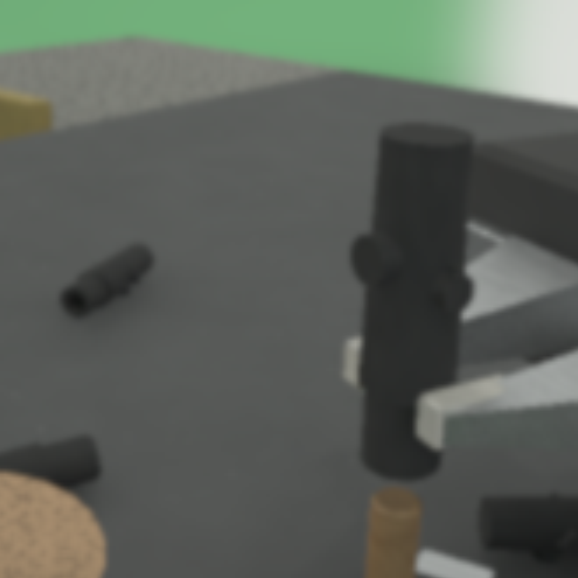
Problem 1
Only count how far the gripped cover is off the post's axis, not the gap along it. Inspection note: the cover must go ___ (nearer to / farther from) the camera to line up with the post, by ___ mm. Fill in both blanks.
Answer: Nearer to, 3.9 mm

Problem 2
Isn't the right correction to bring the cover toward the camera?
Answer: Yes
